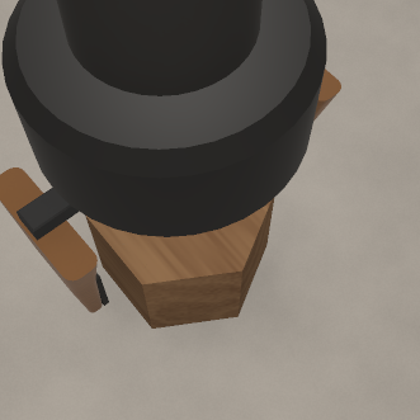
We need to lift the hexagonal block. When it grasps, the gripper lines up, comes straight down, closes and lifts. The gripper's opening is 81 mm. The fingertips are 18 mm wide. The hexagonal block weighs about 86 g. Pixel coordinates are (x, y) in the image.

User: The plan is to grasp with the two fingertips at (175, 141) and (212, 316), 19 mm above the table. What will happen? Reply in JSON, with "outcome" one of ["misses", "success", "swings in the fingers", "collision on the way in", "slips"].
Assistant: {"outcome": "success"}
